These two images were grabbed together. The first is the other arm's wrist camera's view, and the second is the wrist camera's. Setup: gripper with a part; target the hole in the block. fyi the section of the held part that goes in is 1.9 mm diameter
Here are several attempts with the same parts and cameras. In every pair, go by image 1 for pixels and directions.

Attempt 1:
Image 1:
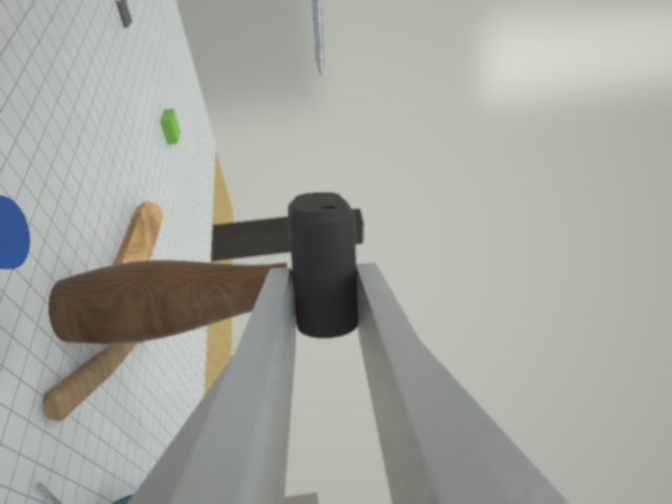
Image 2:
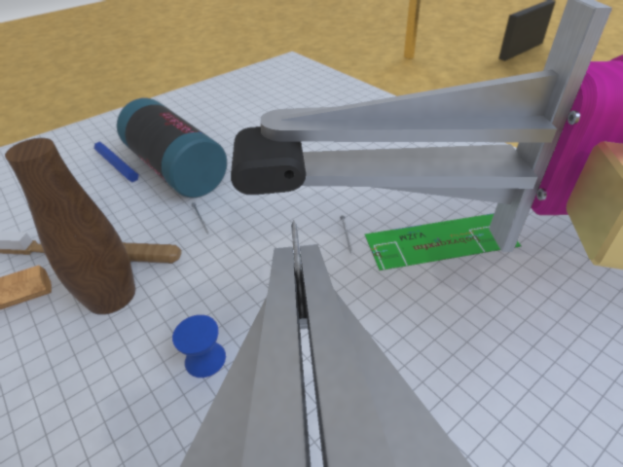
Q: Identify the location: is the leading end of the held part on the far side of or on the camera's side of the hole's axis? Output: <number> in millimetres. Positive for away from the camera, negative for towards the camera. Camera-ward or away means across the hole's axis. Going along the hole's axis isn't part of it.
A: 0.0
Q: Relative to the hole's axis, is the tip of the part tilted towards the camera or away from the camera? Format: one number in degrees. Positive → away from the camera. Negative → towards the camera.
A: 0
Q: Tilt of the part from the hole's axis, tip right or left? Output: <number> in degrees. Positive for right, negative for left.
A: 0
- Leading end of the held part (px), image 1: (320, 75)
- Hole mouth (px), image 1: (327, 207)
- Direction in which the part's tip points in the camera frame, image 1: [0.05, 0.95, 0.30]

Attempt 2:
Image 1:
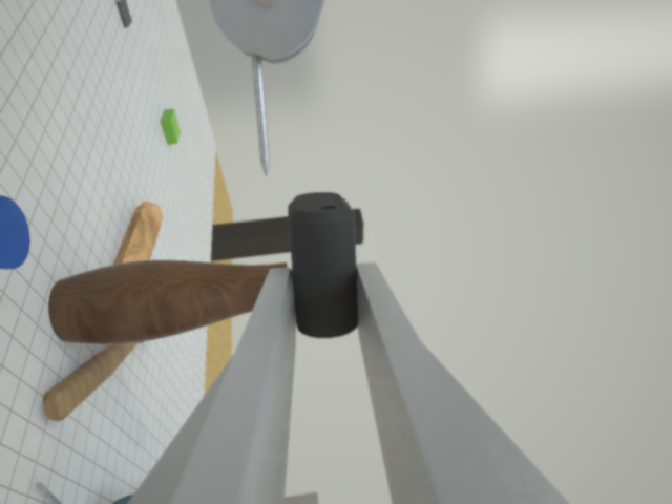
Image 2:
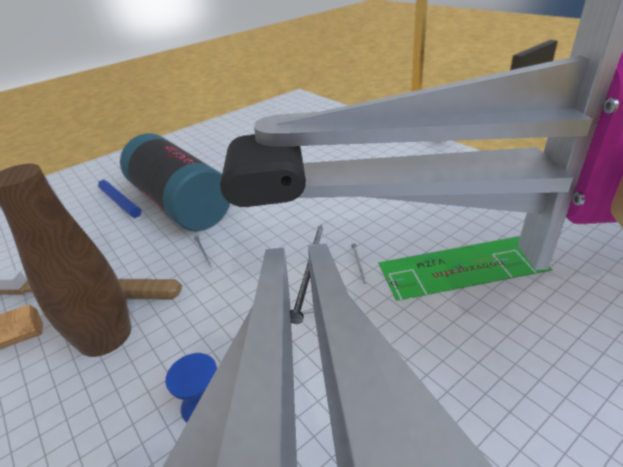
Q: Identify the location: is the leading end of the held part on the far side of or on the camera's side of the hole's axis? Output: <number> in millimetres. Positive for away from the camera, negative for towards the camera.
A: -9.5
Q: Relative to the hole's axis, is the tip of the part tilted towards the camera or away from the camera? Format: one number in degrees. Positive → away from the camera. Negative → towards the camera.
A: -15
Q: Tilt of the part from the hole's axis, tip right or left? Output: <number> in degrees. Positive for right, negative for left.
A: 0
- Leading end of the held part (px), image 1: (266, 176)
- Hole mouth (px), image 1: (327, 207)
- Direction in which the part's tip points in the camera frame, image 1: [0.08, 1.00, 0.05]

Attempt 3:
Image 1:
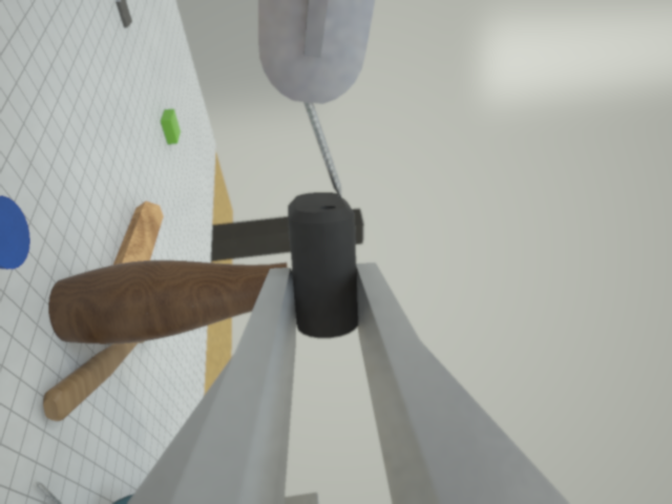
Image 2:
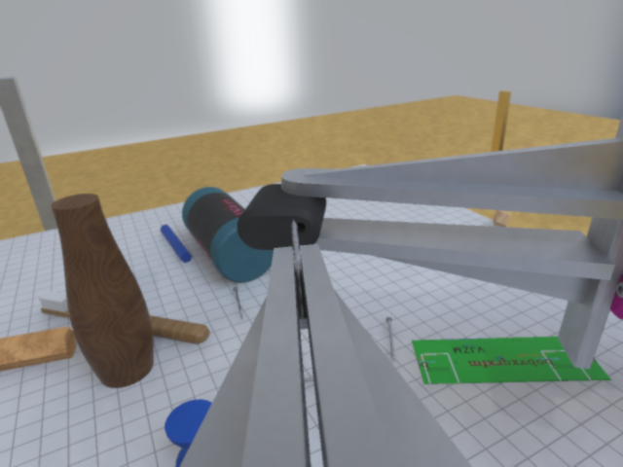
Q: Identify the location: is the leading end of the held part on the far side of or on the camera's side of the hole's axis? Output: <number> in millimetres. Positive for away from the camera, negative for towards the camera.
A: 1.9
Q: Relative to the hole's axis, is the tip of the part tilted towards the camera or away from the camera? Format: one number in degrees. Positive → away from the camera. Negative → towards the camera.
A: 12
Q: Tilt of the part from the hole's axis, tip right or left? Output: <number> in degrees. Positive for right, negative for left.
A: 15
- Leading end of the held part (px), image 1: (341, 197)
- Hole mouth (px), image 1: (327, 207)
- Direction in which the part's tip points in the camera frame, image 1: [0.31, 0.82, 0.48]

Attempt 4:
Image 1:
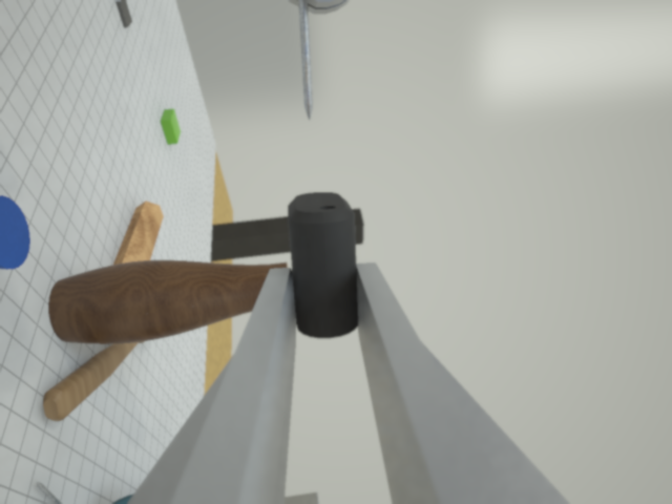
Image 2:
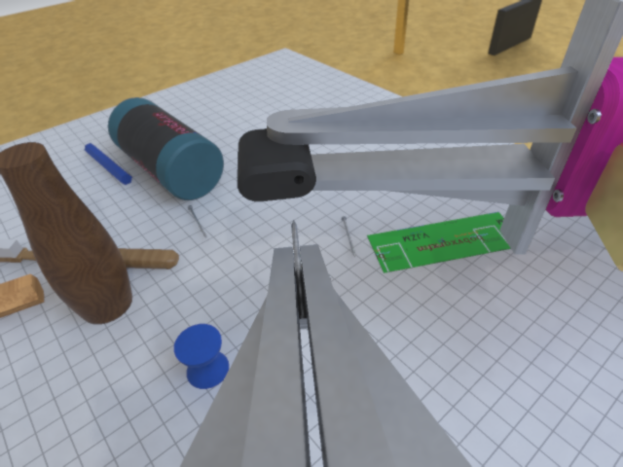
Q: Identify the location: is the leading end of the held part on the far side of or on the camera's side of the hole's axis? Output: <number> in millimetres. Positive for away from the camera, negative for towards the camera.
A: 3.5
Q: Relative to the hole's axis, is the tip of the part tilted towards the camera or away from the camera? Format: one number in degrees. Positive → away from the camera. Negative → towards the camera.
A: -1
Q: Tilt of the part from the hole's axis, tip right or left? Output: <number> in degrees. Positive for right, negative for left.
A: 0
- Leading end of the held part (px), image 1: (309, 120)
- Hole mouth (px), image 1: (327, 207)
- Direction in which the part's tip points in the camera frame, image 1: [0.04, 0.96, 0.28]

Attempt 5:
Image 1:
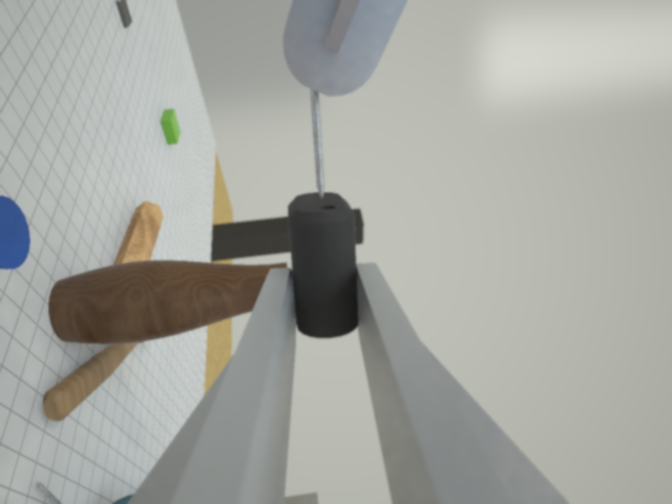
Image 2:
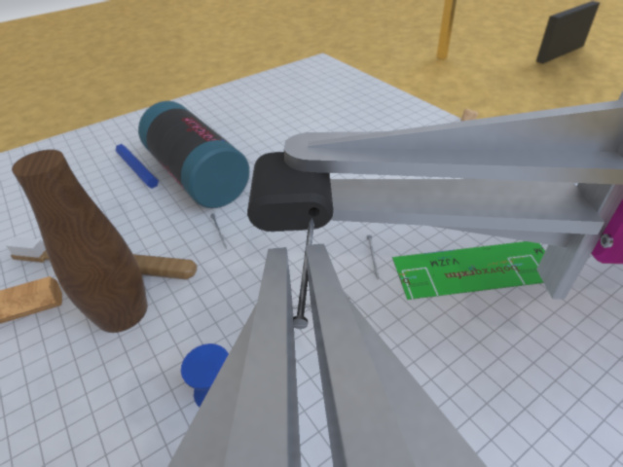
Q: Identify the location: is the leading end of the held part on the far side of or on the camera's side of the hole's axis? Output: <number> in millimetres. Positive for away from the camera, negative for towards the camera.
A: 0.7
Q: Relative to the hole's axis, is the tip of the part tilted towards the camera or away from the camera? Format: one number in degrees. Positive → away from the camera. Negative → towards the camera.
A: -6
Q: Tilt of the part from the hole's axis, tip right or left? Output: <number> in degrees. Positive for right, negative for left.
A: 1
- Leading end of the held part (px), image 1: (321, 198)
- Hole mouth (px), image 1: (327, 207)
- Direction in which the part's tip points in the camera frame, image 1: [0.06, 0.98, 0.21]
